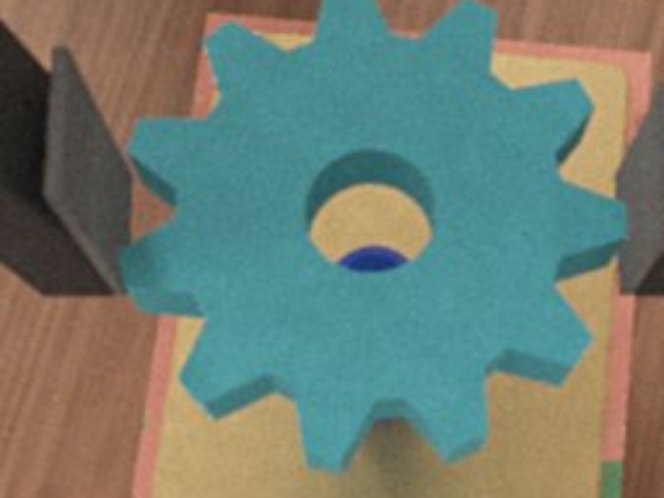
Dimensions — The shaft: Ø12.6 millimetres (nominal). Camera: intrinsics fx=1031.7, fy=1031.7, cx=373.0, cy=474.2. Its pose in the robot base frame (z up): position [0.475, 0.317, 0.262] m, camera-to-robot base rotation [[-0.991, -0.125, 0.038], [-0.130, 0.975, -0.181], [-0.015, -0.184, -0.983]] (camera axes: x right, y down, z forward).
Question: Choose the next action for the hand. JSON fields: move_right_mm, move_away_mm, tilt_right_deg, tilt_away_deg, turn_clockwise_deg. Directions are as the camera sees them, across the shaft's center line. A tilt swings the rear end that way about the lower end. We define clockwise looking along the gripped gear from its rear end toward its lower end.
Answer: {"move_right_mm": 0.1, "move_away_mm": 0.1, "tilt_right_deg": -1, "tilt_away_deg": 1, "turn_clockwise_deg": 0}
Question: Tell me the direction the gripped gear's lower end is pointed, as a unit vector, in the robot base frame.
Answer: [0.02, -0.01, -1.00]
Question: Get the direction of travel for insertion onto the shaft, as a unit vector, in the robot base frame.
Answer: [0.00, 0.00, -1.00]
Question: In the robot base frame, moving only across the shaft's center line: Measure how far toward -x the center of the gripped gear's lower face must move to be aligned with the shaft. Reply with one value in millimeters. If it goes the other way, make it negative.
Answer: +0.1
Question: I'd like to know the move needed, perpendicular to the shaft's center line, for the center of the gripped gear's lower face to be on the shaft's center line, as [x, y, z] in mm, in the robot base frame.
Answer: [-0.1, -0.2, 0.0]
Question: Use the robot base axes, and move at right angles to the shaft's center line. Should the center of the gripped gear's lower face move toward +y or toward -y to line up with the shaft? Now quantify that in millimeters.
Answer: -y, 0.2 mm
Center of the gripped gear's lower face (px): x=370, y=241
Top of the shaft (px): x=373, y=284
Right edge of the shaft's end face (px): x=406, y=283
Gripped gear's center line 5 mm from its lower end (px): x=370, y=224
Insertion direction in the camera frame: [0.01, 0.18, 0.98]
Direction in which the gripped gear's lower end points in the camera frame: [0.00, 0.17, 0.99]
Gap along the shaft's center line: 14.0 mm
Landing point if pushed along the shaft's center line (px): x=372, y=285
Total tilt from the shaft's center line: 1 deg
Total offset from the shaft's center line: 0.2 mm
